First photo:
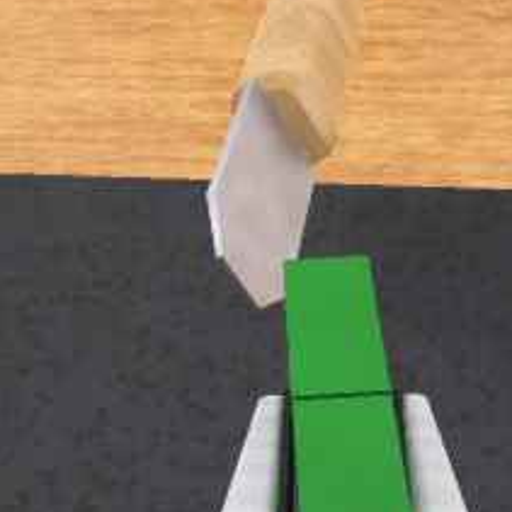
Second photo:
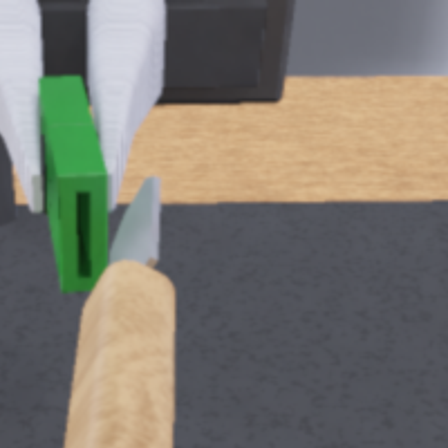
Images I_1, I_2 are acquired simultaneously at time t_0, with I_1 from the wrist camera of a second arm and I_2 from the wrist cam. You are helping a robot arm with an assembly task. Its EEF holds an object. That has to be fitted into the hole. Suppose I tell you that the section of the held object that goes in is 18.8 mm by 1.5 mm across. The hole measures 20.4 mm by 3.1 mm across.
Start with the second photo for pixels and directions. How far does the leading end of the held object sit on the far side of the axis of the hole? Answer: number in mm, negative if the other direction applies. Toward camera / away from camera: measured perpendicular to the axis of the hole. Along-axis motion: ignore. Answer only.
-6.1
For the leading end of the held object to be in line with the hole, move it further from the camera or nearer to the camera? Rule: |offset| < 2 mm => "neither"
further
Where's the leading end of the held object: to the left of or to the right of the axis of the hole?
right
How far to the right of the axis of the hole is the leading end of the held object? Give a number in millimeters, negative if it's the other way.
+13.0
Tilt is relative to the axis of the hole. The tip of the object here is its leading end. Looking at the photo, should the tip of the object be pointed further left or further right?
It should be pointed further left.
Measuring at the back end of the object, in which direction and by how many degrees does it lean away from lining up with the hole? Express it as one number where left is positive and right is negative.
+10°
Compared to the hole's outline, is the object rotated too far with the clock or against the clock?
with
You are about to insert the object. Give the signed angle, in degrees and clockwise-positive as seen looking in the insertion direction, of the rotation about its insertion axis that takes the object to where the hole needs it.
-27°
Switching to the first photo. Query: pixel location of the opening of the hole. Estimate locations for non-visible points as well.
[327, 340]
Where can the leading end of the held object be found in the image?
[238, 283]
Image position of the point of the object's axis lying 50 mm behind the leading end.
[291, 96]
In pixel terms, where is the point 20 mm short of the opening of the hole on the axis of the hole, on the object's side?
[317, 252]
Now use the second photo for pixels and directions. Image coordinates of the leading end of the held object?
[136, 197]
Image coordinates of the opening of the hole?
[83, 236]
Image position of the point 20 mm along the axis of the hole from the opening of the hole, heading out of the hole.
[94, 284]
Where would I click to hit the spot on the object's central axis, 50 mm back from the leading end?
[126, 332]
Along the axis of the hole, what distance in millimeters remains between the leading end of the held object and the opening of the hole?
1.8 mm
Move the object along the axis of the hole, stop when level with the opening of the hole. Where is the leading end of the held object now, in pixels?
[135, 193]
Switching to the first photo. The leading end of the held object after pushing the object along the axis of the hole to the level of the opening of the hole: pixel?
[238, 292]
